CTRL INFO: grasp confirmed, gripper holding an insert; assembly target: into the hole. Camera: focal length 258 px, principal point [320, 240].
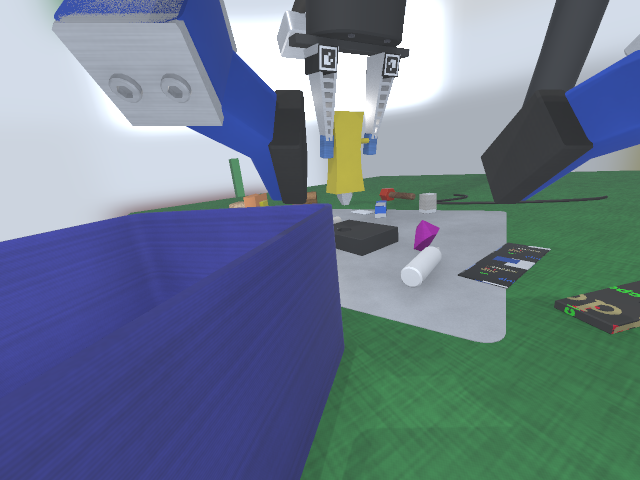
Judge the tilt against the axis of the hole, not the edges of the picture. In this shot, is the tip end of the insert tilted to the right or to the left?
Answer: It's tilted to the left.
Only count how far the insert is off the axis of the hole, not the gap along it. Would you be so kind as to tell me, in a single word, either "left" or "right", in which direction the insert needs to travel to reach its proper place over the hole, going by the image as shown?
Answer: left
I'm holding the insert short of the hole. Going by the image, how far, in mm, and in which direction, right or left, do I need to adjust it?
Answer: 3 mm, left
